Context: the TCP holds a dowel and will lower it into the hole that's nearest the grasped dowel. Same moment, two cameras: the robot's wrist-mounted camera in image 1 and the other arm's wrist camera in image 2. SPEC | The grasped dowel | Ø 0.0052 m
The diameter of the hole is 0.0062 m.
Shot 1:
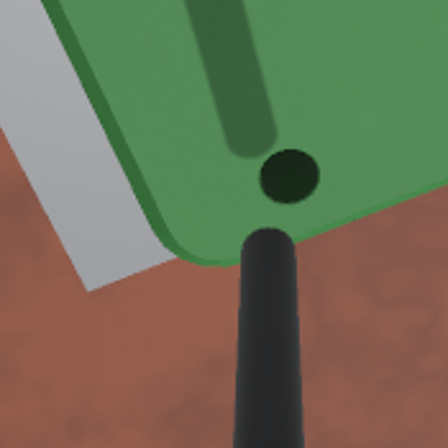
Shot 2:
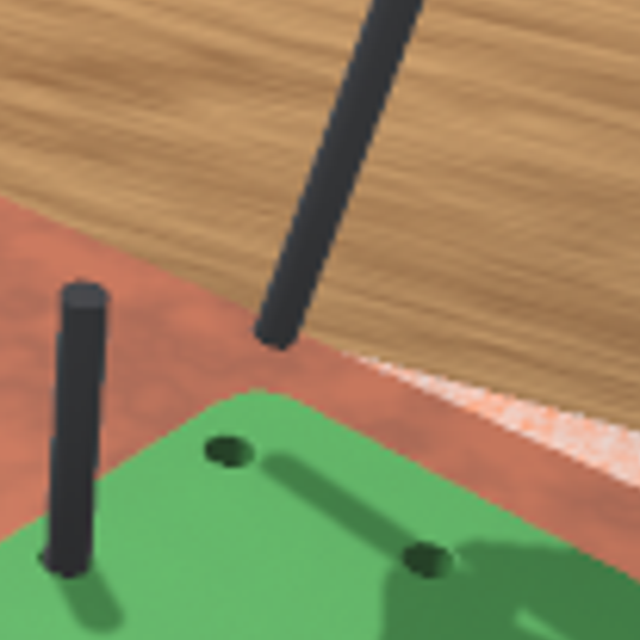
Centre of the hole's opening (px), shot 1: (289, 177)
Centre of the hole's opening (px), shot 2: (230, 450)
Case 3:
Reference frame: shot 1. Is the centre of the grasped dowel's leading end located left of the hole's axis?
Yes
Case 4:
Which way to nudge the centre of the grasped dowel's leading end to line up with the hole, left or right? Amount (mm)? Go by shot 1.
Right, 3.8 mm
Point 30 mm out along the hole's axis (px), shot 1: (333, 337)
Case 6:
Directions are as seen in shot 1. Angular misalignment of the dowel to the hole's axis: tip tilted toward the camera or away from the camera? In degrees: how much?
Away, 10°
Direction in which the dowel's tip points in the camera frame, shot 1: [-0.01, -0.42, 0.91]
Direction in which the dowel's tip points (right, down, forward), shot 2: [-0.22, 0.74, 0.63]
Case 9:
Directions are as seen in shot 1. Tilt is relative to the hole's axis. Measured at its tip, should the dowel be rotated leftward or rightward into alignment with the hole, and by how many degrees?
Leftward, 5°
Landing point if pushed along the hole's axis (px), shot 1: (250, 175)
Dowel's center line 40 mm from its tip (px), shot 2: (380, 48)
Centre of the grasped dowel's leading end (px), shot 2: (274, 334)
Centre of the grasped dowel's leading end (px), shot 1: (268, 253)
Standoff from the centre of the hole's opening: 15.8 mm
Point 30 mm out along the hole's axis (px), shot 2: (253, 235)
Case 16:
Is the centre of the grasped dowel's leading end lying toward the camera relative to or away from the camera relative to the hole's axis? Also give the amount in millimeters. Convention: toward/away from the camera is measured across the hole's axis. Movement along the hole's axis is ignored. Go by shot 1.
Toward, 1.4 mm
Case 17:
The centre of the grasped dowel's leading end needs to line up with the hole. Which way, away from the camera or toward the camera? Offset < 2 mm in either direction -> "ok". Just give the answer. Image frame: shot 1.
ok
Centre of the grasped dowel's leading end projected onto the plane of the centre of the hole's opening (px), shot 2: (261, 444)
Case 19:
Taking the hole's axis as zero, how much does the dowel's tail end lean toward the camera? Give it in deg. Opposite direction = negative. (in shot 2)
4
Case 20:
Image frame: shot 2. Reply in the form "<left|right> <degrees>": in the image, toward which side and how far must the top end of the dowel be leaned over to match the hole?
left 11
